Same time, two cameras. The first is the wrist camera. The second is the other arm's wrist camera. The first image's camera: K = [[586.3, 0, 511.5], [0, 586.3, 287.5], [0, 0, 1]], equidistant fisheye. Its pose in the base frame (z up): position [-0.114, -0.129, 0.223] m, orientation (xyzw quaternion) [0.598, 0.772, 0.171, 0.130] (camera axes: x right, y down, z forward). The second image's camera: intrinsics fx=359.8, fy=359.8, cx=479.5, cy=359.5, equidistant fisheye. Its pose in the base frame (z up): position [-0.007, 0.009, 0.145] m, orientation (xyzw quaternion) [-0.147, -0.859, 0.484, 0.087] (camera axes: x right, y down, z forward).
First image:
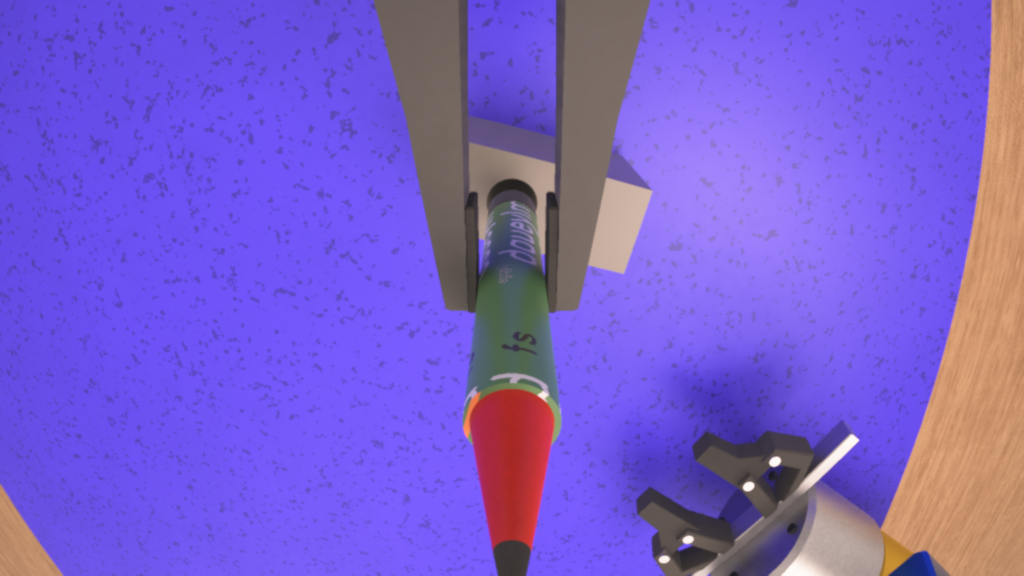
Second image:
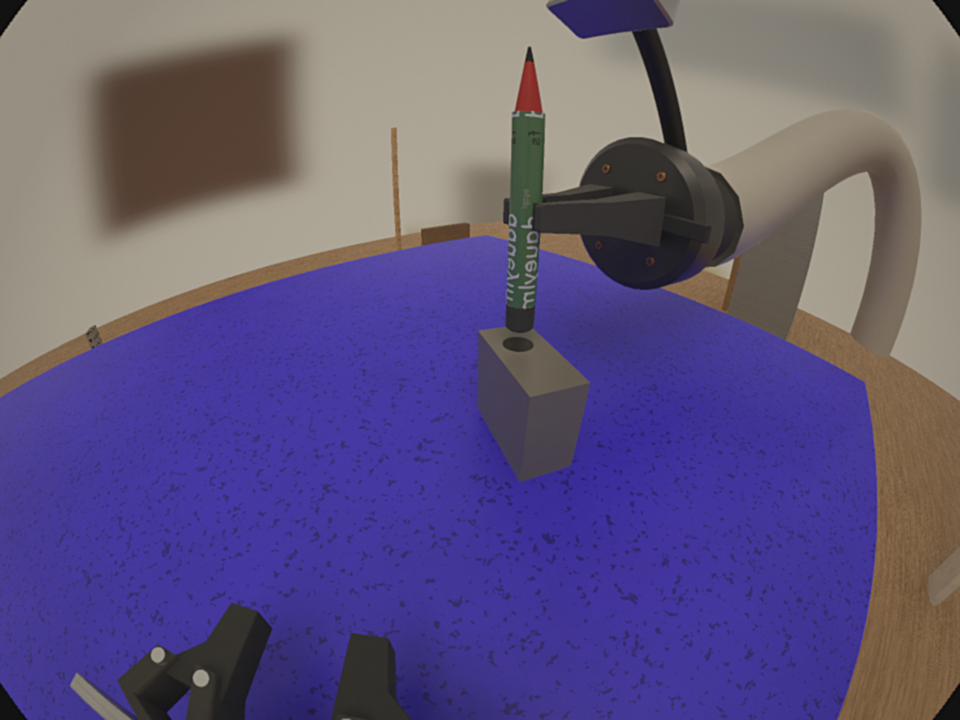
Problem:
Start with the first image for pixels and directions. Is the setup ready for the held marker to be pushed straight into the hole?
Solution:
Yes. It's lined up and straight, so slide it straight in.
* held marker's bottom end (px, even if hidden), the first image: (512, 211)
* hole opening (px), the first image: (511, 203)
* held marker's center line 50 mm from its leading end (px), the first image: (512, 292)
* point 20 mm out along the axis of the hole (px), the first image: (512, 226)
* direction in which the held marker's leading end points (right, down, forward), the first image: [0.00, -0.42, 0.91]
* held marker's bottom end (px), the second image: (519, 327)
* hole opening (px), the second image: (518, 344)
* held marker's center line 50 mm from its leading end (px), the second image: (525, 211)
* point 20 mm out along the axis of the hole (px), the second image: (520, 302)
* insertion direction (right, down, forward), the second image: [-0.01, 0.86, 0.52]
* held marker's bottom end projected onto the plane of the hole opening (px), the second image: (518, 344)
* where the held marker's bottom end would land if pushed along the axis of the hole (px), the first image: (511, 203)

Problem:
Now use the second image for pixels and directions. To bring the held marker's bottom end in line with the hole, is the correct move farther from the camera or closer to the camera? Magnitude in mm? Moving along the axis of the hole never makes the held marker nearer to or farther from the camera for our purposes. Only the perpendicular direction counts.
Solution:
0.0 mm
